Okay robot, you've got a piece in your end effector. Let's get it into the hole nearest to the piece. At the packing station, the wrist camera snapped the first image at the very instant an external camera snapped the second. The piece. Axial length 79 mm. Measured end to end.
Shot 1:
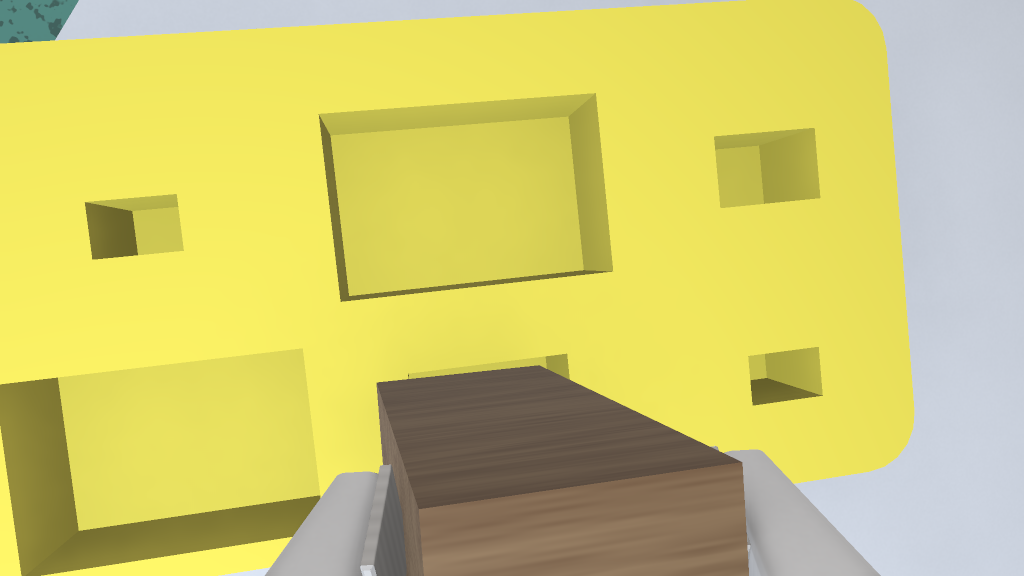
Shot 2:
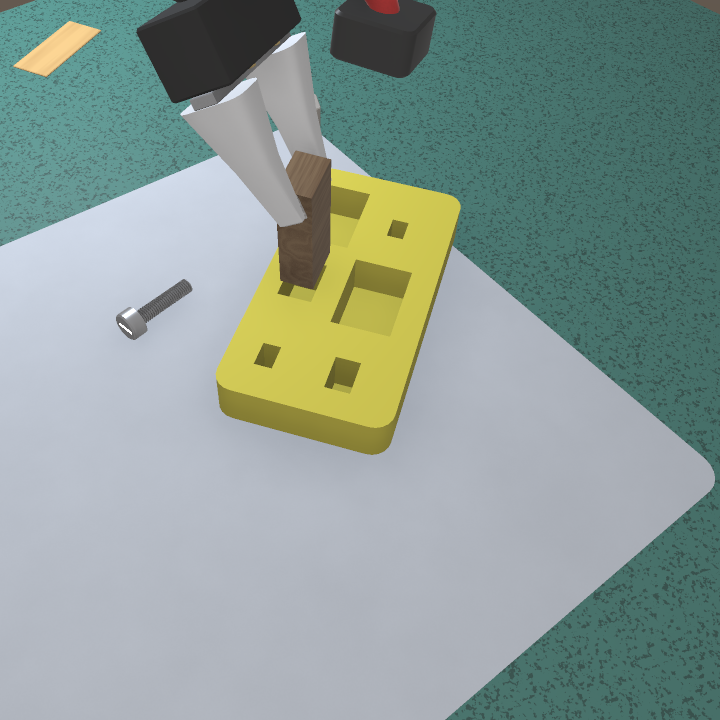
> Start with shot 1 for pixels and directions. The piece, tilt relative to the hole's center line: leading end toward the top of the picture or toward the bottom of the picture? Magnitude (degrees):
Down, 0.6°
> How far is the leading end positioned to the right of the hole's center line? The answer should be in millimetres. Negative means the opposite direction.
-6.9
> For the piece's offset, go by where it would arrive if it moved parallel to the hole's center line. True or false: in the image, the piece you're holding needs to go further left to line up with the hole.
False
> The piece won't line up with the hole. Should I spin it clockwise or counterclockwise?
Spin it 1.9° counterclockwise.
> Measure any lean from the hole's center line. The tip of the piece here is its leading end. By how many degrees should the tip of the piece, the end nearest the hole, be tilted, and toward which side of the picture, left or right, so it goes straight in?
4.5° to the right
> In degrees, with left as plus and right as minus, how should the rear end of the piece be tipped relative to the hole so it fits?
+4.5°
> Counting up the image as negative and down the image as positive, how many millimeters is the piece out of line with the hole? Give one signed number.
+0.9 mm
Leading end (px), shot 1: (463, 427)
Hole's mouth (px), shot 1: (494, 415)
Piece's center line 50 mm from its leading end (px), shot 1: (524, 503)
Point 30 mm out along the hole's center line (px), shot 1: (516, 452)
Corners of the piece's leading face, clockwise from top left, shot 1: (376, 382), (539, 365), (546, 469), (385, 491)
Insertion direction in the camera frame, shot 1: [-0.15, -0.04, 0.99]
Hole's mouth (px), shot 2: (302, 279)
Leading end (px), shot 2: (305, 266)
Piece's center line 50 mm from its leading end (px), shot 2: (304, 210)
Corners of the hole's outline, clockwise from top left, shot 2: (294, 257), (326, 265), (310, 302), (277, 293)
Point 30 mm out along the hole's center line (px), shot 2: (302, 245)
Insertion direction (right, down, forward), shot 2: [-0.05, 0.63, 0.78]
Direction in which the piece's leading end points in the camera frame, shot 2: [-0.03, 0.57, 0.82]
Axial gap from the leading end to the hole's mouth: 5.3 mm
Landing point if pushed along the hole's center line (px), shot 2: (305, 272)
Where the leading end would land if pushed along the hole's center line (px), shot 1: (461, 421)
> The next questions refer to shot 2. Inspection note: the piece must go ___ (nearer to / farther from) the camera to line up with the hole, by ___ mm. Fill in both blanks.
Nearer to, 6.6 mm
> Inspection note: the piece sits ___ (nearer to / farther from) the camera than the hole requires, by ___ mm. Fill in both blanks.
Farther from, 6.6 mm
